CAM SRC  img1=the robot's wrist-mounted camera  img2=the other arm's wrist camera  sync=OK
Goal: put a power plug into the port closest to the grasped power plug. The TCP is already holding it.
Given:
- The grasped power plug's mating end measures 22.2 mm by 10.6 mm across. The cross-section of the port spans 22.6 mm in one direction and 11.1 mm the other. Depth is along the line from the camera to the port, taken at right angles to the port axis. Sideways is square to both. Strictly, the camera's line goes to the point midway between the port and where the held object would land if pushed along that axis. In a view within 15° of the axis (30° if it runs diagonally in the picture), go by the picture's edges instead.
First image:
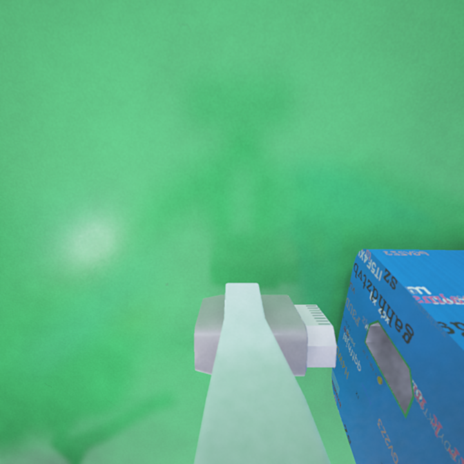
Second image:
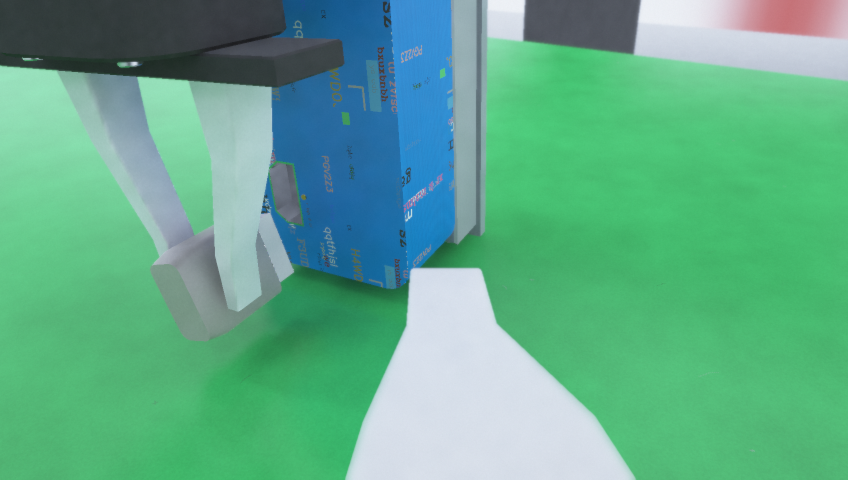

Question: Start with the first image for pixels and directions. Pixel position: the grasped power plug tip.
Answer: (323, 330)
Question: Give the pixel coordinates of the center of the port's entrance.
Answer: (387, 358)
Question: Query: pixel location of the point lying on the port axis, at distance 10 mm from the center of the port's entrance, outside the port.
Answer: (350, 358)
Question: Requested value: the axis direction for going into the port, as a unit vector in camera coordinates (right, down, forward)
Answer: [1.00, 0.01, -0.02]
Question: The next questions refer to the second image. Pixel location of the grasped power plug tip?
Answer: (271, 243)
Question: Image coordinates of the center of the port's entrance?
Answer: (285, 193)
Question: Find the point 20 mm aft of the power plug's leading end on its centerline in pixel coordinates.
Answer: (229, 271)
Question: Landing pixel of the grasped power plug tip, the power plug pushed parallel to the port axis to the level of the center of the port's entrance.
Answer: (296, 226)
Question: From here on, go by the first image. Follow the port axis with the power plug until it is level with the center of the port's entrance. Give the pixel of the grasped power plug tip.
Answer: (365, 331)
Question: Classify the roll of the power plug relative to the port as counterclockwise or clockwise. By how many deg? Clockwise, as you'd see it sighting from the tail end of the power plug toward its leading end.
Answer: 16.3° counterclockwise
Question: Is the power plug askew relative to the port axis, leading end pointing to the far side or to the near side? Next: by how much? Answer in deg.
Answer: 0.9° to the far side
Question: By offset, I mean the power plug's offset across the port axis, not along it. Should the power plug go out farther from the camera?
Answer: No
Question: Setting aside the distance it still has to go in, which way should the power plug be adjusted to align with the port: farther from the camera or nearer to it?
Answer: Nearer
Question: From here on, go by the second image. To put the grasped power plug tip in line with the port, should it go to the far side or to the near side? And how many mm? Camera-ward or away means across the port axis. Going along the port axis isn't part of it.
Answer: 5 mm to the near side
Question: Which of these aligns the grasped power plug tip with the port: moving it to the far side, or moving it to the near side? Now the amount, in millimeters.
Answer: 5 mm to the near side
